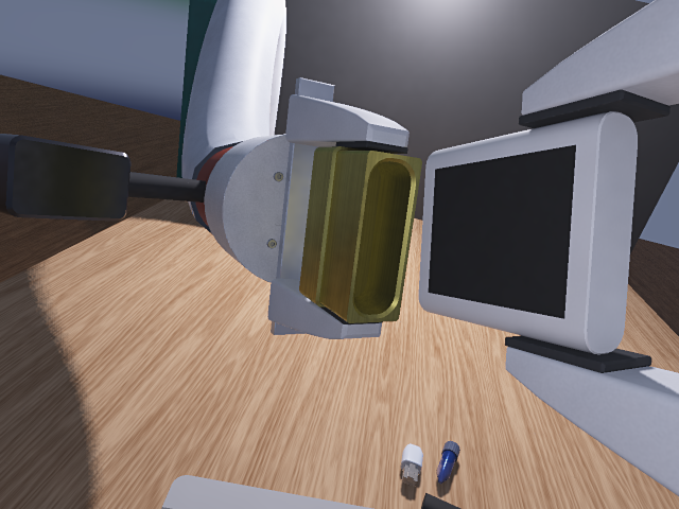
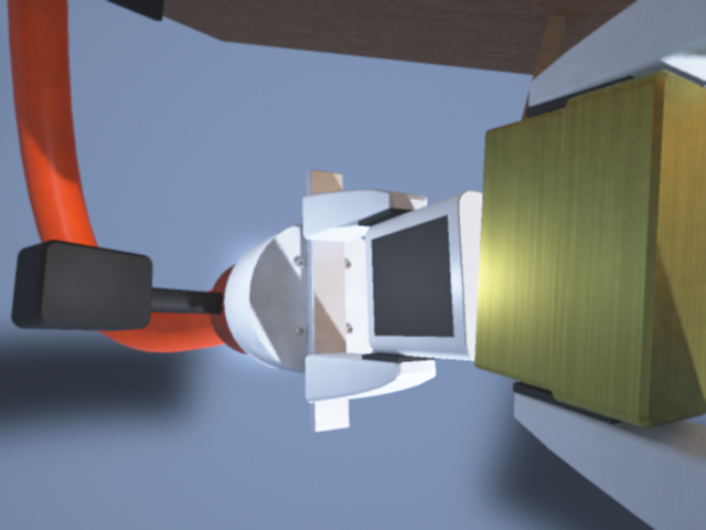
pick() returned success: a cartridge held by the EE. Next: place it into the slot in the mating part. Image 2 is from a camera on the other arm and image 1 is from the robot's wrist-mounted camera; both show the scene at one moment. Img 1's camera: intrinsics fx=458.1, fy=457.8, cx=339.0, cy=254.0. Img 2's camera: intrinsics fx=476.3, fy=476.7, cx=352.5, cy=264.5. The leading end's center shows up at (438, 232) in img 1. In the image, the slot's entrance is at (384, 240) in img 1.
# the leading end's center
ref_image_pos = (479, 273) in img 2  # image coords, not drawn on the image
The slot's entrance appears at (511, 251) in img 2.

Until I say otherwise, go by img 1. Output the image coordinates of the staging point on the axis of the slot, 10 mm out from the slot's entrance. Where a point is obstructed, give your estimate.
(400, 246)

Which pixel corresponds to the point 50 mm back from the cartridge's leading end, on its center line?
(584, 234)

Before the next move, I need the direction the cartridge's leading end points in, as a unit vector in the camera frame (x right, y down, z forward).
[-0.47, -0.05, 0.88]

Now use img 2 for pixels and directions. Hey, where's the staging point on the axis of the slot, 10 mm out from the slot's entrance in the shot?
(483, 251)

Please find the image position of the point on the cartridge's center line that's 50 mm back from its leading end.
(390, 287)

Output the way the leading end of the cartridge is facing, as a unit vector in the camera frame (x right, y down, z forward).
[0.48, -0.12, -0.87]

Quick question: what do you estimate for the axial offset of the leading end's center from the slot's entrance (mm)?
19.0 mm

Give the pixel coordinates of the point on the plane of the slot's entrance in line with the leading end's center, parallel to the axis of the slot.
(530, 277)

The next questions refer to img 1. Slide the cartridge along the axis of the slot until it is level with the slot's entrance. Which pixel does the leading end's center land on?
(405, 223)

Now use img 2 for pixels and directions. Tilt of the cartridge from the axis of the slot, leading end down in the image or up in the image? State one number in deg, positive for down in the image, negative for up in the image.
-9

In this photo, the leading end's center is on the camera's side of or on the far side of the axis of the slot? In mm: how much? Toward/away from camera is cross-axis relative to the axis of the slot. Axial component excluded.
Far side, 7.8 mm

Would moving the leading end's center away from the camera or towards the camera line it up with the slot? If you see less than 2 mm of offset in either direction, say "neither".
Towards

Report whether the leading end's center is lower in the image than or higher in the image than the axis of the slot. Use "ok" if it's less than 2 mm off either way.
Lower

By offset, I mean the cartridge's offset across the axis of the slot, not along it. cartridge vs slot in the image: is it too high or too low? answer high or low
low
